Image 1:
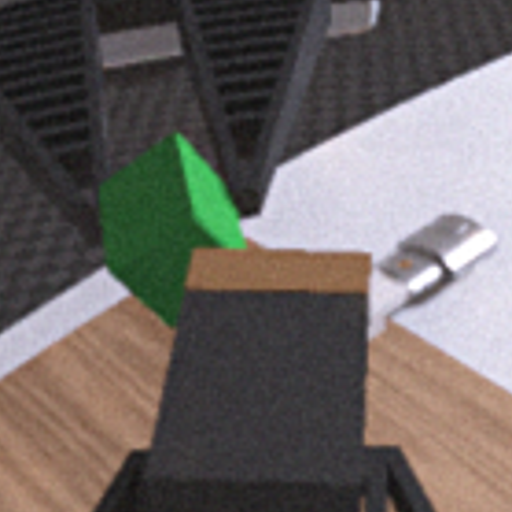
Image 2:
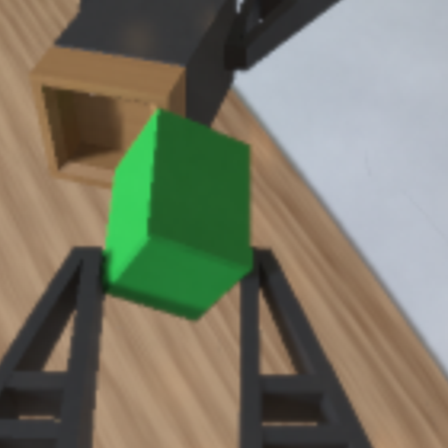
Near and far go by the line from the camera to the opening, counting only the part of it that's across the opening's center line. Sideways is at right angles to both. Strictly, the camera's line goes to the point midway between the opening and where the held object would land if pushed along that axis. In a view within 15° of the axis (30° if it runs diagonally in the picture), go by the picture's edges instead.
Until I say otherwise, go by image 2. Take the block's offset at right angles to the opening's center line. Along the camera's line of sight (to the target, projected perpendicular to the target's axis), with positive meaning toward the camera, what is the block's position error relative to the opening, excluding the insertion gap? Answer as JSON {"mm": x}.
{"mm": 8.9}
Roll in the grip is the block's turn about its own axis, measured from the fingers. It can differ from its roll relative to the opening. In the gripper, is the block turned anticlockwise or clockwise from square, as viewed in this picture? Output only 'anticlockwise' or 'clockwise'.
clockwise
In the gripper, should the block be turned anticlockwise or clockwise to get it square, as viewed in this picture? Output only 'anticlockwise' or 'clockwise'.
anticlockwise
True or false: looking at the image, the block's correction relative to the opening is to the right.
False
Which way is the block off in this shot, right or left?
It's off to the right.
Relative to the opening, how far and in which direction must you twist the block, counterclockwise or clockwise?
Twist it 30° counterclockwise.
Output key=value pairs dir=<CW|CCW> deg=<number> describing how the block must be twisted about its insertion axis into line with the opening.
dir=CCW deg=30
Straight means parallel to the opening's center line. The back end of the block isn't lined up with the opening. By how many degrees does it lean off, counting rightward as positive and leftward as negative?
+16°
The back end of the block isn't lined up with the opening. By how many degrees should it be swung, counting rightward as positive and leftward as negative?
-16°
